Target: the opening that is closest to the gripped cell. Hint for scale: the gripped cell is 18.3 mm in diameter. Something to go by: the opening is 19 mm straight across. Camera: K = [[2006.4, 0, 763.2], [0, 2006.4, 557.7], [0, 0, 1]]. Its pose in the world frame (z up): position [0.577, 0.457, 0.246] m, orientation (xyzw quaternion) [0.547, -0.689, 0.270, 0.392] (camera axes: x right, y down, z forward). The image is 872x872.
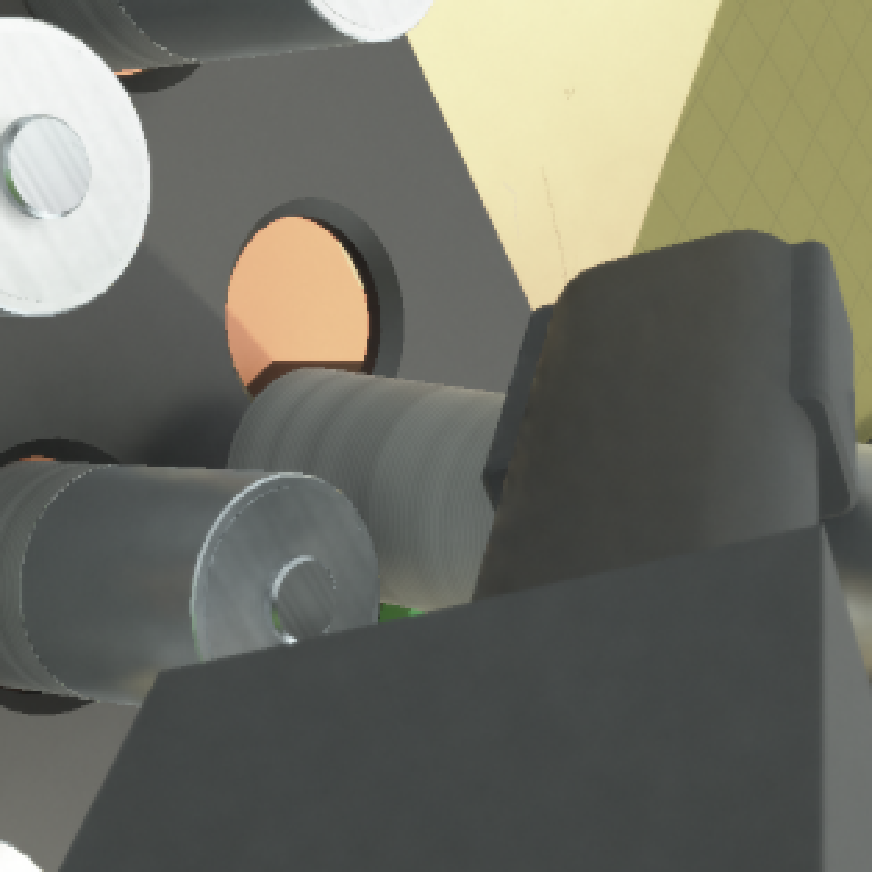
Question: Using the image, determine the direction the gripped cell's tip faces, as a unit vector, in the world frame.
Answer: [0.10, 0.01, -0.99]

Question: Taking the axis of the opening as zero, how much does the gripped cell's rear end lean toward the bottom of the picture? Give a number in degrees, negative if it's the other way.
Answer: 5.5

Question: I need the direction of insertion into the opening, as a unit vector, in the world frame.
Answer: [0.00, 0.00, -1.00]

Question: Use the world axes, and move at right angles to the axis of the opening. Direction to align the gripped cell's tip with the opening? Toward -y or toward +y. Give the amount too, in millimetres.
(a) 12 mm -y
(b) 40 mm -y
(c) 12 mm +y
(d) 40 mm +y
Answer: a

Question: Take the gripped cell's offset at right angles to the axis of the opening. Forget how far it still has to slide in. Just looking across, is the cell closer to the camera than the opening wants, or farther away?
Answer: closer

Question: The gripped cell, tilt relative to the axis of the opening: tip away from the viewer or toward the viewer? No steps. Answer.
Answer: Toward

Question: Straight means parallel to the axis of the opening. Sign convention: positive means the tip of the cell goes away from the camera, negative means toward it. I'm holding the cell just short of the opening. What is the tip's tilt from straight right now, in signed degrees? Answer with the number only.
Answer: -1.7

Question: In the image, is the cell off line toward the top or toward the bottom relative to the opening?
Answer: Toward the bottom

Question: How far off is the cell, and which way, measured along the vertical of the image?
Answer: 13 mm toward the bottom
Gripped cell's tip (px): [303, 474]
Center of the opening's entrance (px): [319, 321]
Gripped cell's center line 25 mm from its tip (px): [535, 516]
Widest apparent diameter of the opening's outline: 211 px
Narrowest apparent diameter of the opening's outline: 153 px
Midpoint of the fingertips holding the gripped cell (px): [743, 492]
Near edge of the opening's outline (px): [238, 316]
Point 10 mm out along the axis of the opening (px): [400, 320]
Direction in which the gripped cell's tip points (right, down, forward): [-0.84, -0.15, 0.51]

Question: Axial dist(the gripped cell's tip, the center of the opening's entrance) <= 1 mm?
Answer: No
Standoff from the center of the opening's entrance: 8 mm
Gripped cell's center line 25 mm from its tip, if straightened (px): [530, 485]
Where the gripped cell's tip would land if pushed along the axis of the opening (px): [238, 471]
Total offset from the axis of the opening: 16 mm
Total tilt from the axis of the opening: 5.8°
